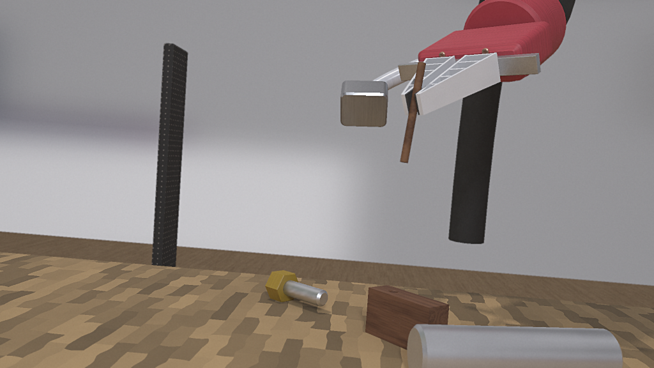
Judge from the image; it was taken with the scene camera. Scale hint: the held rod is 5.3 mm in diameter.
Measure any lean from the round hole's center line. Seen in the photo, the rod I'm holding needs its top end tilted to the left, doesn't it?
Yes
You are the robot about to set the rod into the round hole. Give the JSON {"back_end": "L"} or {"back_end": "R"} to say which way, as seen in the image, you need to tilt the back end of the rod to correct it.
{"back_end": "L"}
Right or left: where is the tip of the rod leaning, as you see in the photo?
left
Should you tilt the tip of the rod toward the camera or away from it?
away
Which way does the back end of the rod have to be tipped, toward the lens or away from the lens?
Toward the lens
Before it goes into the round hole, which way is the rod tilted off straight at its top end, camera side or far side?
Far side
